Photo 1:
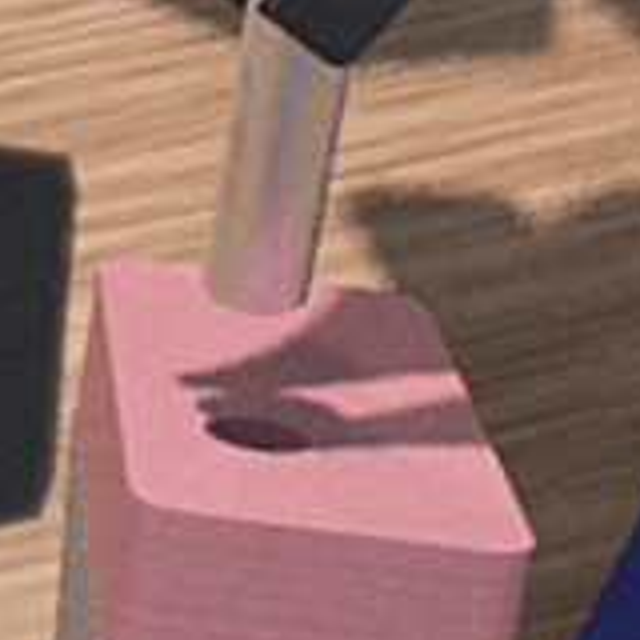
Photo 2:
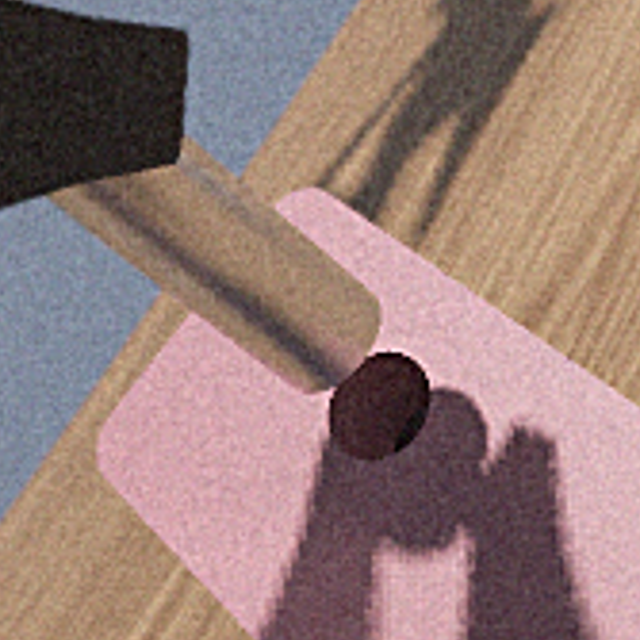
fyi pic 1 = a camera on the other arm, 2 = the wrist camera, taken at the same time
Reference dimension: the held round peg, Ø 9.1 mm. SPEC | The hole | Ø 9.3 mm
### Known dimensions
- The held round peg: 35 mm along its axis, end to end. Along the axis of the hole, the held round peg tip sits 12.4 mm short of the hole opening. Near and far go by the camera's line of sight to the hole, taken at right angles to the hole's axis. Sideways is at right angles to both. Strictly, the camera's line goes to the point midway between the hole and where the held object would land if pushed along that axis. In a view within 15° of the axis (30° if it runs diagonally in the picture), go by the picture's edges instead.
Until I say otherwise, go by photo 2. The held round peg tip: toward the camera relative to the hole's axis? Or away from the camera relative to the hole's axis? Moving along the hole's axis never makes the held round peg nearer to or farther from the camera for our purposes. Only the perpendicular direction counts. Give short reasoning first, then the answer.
Photo 2: tip at (332, 340), hole at (378, 405)
Photo 1: tip at (255, 286), hole at (258, 435)
Let g be the gap along the axis, d the offset away from photo 2's camera, and s the offset downward in photo 2
s ≈ -2.0 mm
In photo 2 it looks 5.5 mm out along the axis: 0.56 g + 0.83 d + 0.01 s = 5.5
In photo 1 it looks 12.3 mm out along the axis: 0.96 g - 0.29 d + 0.05 s = 12.3
Solving: g = 12.4 mm, d = -1.7 mm
=> Toward

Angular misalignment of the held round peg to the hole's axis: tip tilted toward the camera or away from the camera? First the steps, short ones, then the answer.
If it were straight, the held round peg would be seen about 37° from end-on
It's seen about 55° from end-on
Its back end leans 55 - 37 = 18° away from the camera, so its tip points toward the camera
=> Toward
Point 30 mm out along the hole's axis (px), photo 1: (316, 90)
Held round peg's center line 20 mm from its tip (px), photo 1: (292, 79)
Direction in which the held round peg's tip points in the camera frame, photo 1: [-0.07, 0.82, 0.57]
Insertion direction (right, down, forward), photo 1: [-0.12, 0.95, 0.30]
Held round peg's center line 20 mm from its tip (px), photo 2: (137, 183)
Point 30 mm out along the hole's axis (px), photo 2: (160, 253)
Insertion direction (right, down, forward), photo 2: [0.58, 0.47, 0.66]
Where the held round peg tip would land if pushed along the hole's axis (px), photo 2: (408, 395)
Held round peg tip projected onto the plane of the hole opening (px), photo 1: (231, 425)

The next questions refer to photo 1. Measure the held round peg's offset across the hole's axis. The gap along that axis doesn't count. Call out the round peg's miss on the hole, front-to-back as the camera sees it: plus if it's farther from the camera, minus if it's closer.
+1.4 mm

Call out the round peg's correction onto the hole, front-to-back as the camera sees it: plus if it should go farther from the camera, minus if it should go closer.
-1.4 mm
